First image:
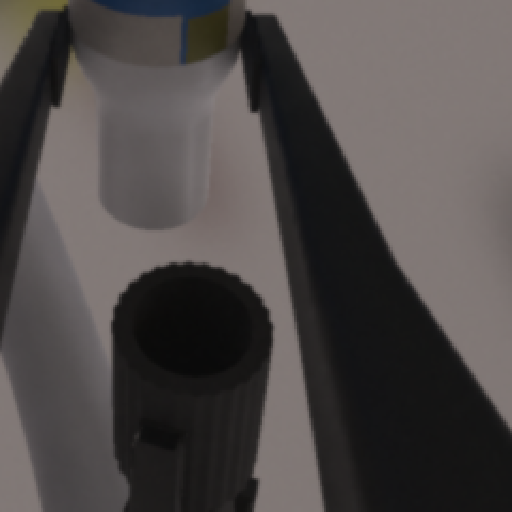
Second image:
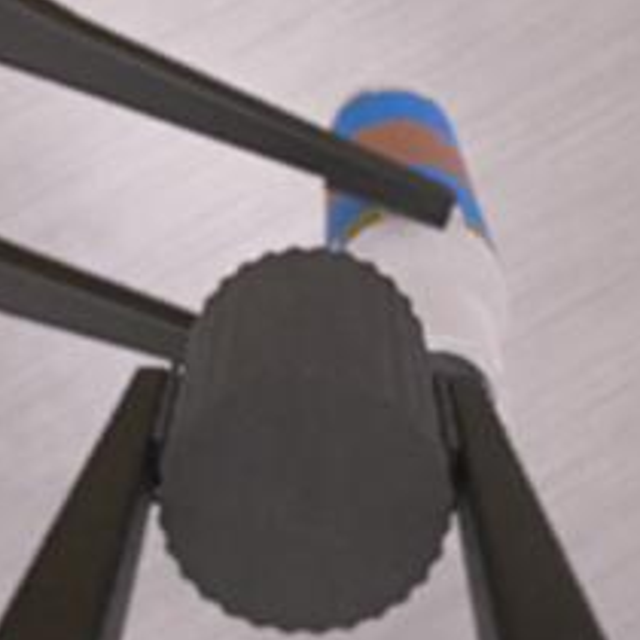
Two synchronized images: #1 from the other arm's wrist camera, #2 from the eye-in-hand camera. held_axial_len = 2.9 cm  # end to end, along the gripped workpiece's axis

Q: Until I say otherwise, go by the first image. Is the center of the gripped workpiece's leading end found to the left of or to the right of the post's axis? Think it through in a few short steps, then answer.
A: Leading end at [192, 324], post at [152, 190]
Gap along the axis ≈ 10.3 mm
Pushed straight on, it lands at [195, 274]
Its miss has a component of 45.8 px to the right
Scale that way ≈ 7.34 px/mm
Offset = 45.8 / 7.34 = 6.2 mm
Final answer: right
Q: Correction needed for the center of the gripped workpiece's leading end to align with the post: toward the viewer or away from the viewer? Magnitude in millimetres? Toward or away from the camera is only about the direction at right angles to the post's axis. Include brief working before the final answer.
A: The first image: leading end at [192, 324], post at [152, 190]
The second image: leading end at [307, 357], post at [431, 408]
Let g be the gap along the axis, d the offset away from the first image's camera, and s the offset to the right in the first image
s ≈ 6.2 mm
In the first image it looks 17.9 mm out along the axis: 0.7 g - 0.71 d + 0.02 s = 17.9
In the second image it looks -10.5 mm across the axis (right is positive): 0.9 d + 0.44 s = -10.5
Solving: g = 10.5 mm, d = -14.7 mm
Final answer: away, 14.7 mm
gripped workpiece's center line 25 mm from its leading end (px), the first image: [185, 428]
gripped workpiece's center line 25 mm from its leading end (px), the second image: [303, 485]
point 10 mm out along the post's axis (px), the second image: [439, 453]
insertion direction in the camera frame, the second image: [0.09, -0.40, 0.91]
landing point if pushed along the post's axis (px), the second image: [308, 316]
